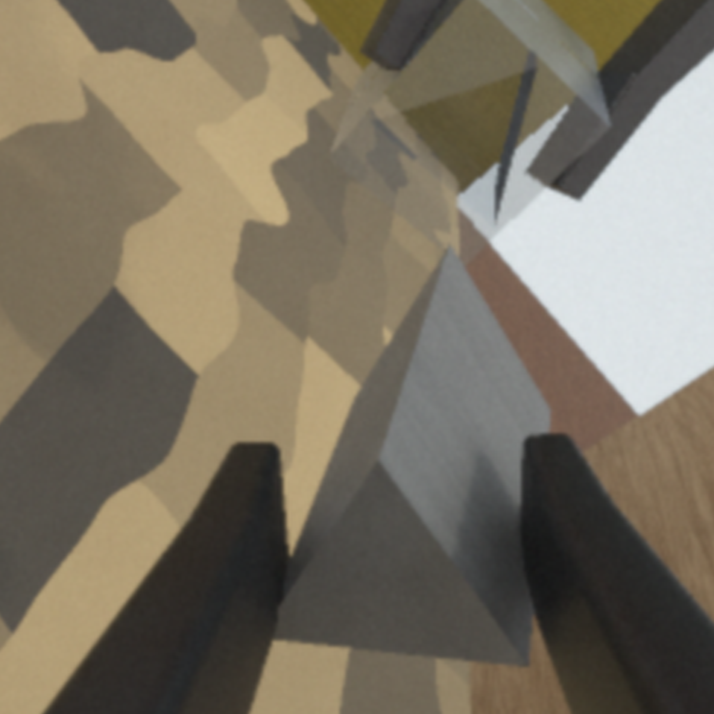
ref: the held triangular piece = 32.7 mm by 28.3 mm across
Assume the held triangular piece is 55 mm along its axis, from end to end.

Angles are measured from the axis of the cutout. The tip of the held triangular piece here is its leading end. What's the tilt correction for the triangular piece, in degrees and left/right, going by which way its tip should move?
5° left

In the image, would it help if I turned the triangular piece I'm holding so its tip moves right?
No

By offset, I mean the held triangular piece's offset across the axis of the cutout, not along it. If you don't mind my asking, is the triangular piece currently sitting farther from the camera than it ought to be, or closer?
farther

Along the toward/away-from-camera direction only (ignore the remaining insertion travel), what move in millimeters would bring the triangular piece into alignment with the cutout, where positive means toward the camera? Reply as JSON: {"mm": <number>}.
{"mm": 10.4}

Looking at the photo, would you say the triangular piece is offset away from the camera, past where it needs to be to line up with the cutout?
Yes

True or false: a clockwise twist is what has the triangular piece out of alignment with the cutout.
False

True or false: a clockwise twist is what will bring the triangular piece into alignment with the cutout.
True

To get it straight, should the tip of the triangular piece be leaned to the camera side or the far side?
Lean it 4° to the camera side.

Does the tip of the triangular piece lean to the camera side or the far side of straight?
It leans to the far side, by 4°.
